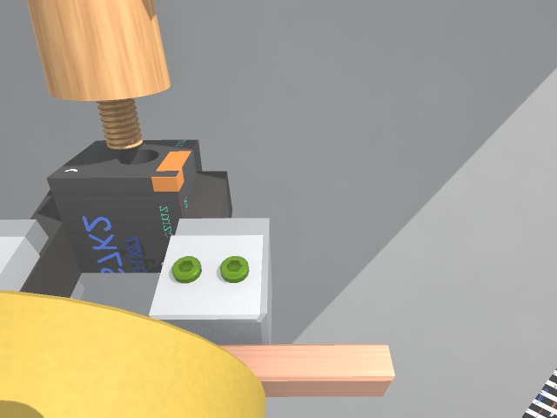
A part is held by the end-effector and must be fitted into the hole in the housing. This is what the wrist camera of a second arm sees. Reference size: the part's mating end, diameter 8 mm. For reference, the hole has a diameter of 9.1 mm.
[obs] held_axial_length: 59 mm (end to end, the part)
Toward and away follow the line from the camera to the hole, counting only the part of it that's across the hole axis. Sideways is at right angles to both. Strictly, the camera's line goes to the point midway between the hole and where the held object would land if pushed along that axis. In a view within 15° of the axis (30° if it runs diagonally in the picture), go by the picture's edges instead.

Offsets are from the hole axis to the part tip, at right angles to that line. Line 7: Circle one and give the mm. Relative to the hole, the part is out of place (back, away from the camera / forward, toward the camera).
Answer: Back, away from the camera, 4 mm
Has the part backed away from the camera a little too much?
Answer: Yes
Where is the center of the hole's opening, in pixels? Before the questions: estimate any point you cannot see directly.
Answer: x=138, y=156
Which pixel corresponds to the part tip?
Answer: x=125, y=143
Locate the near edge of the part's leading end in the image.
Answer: x=126, y=149
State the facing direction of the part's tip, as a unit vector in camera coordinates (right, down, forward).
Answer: [-0.01, 0.87, 0.50]
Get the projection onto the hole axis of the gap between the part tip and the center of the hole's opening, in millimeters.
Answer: 2 mm
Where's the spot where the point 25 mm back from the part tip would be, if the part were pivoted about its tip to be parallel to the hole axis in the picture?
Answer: x=96, y=21
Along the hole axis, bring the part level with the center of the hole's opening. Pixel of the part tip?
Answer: x=127, y=152
